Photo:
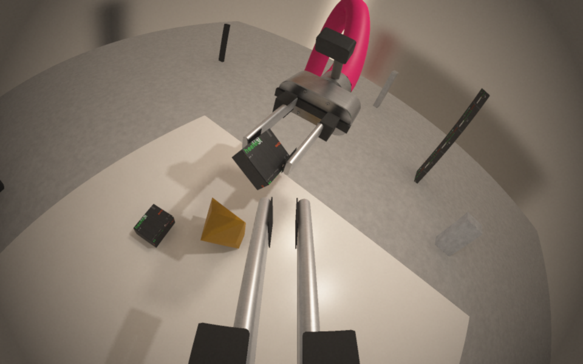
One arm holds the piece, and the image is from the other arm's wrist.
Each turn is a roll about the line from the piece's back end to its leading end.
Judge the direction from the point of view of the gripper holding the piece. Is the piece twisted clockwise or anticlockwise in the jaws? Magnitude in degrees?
31 degrees anticlockwise
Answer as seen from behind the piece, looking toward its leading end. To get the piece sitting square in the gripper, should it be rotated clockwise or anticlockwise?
clockwise
